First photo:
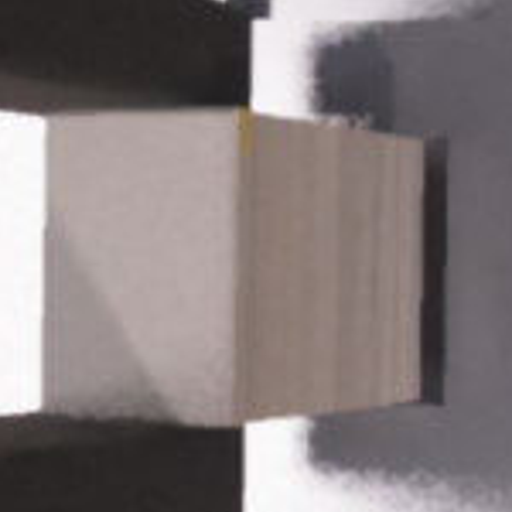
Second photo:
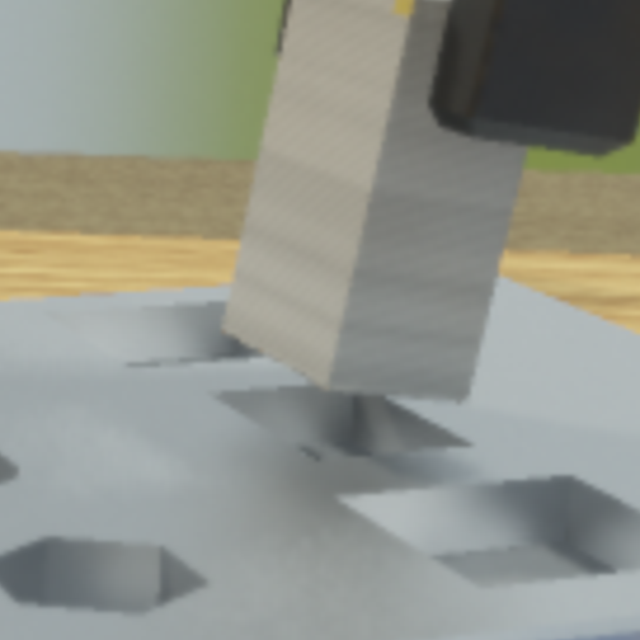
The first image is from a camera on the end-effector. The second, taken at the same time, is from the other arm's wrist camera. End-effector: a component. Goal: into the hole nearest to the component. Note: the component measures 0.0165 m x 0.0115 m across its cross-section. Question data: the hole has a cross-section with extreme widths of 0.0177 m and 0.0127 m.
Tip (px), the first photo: x=339, y=268
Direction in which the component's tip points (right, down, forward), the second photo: [-0.18, 0.96, 0.23]
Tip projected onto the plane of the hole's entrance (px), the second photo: x=337, y=418
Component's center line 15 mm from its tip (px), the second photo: x=386, y=166
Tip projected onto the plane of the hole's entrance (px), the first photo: x=352, y=269

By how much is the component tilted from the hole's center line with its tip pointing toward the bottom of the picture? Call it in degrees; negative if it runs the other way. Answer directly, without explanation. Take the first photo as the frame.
0
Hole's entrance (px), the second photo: x=337, y=418
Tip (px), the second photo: x=340, y=368
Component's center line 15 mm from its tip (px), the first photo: x=239, y=267
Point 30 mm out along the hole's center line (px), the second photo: x=365, y=7

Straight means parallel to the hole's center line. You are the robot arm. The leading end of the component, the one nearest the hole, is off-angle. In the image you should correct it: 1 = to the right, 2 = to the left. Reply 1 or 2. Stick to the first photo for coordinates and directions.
2

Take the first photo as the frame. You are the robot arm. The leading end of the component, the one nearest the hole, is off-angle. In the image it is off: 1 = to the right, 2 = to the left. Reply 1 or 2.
1
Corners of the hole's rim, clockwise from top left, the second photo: x=205, y=392, x=355, y=380, x=476, y=445, x=316, y=460
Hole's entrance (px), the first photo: x=352, y=269
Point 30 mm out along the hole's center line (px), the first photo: x=227, y=267

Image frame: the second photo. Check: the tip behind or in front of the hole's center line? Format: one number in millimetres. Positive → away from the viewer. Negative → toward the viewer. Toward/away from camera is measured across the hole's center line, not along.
-0.1

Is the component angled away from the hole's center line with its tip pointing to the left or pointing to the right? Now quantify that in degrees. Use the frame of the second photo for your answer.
Left, 8°

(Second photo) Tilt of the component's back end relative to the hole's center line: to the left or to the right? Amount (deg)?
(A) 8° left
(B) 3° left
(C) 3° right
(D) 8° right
D
